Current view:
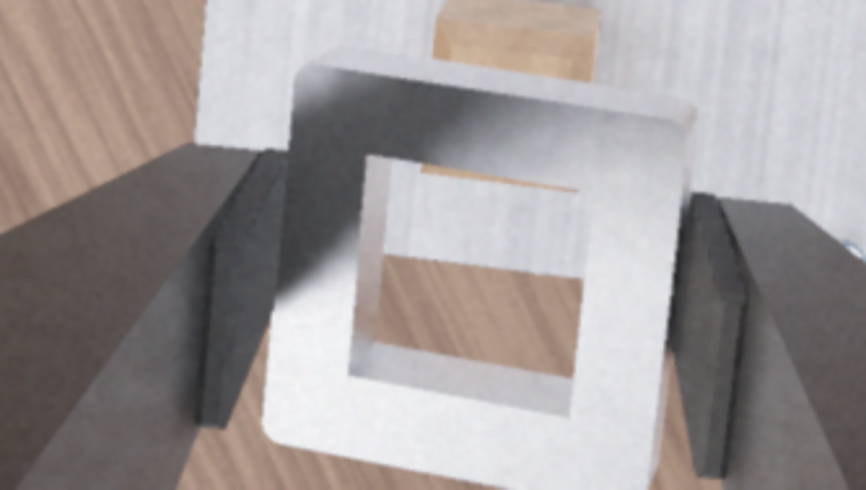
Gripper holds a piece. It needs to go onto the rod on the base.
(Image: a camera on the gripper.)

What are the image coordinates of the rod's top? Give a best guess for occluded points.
(505, 110)

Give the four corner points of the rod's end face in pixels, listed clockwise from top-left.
(451, 44), (571, 58), (558, 176), (439, 161)

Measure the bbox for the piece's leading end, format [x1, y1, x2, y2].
[293, 42, 702, 473]

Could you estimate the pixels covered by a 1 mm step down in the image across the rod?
10.2

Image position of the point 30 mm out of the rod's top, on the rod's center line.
(468, 202)

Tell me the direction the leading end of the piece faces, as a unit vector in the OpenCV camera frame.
[0.21, -0.10, 0.97]

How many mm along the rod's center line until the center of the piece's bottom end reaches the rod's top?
41.7 mm

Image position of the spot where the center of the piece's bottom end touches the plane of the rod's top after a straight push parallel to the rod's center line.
(536, 115)

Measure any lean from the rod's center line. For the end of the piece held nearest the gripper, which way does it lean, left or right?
left

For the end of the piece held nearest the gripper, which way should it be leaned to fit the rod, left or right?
right

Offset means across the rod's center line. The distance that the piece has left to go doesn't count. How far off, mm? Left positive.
-3.0 mm

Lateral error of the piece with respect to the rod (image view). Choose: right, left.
Right
